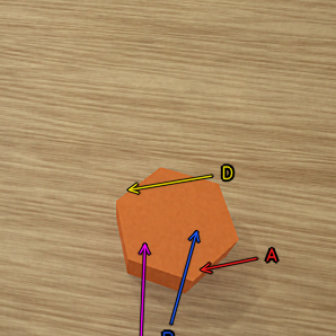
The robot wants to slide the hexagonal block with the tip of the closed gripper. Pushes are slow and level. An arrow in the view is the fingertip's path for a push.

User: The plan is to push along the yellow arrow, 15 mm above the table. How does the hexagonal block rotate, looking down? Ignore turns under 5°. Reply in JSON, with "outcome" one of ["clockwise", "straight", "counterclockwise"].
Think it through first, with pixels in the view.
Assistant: The push goes from [211, 176] to [128, 189].
In the view, it goes mostly left.
The center of mass is at [172, 228].
The push's line passes above the center of mass.
Pushing left, above the center of mass, turns it counterclockwise.
Answer: {"outcome": "counterclockwise"}
